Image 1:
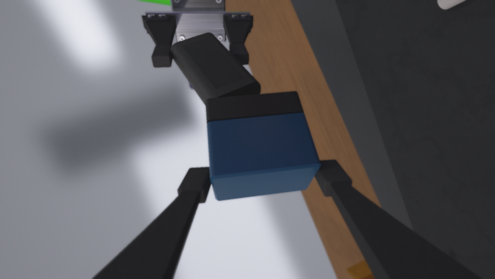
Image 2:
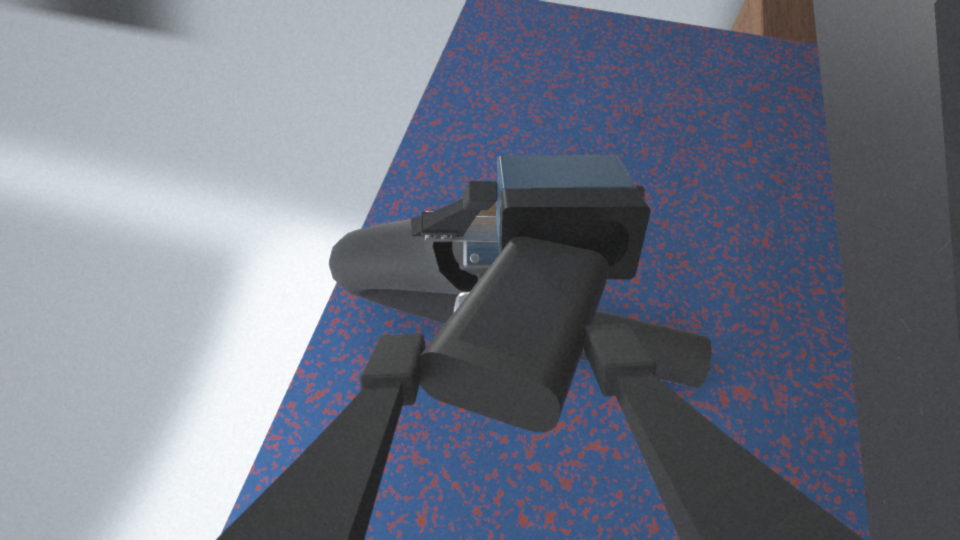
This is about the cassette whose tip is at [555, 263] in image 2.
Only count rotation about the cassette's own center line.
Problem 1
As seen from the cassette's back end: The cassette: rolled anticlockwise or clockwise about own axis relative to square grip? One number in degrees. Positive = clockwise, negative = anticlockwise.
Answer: +5

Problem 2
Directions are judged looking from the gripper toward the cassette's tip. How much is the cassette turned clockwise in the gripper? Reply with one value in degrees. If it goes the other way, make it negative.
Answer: +5

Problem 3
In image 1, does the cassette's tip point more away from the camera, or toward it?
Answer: toward

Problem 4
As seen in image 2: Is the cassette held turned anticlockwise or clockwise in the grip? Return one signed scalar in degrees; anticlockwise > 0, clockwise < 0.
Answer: -5
